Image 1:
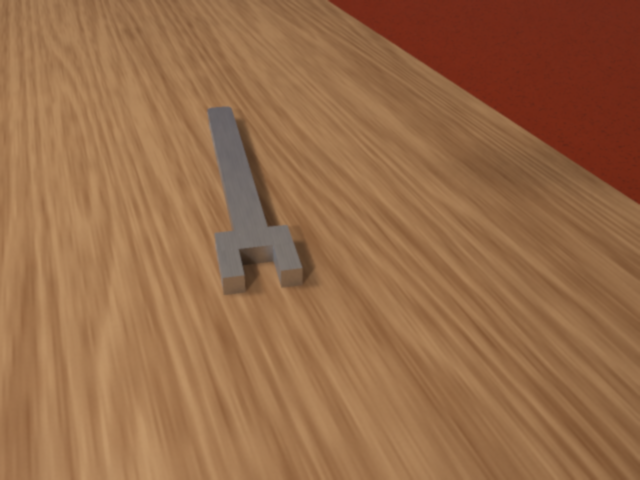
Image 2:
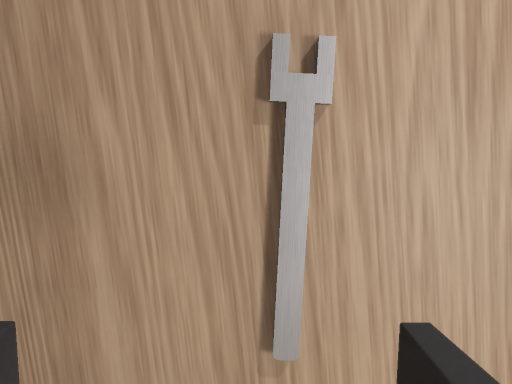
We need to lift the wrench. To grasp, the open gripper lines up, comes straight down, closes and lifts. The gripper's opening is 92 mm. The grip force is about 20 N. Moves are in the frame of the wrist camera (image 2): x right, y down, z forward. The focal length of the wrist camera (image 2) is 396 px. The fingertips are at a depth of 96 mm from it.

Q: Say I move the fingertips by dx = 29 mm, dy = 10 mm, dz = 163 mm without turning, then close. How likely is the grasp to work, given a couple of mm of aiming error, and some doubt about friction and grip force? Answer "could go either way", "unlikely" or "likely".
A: could go either way

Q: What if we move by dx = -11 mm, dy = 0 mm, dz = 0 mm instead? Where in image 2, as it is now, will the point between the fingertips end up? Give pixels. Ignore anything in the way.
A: [163, 357]

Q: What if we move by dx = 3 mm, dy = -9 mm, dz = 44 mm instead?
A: [232, 278]

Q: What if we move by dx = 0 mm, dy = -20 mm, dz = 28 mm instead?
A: [219, 256]
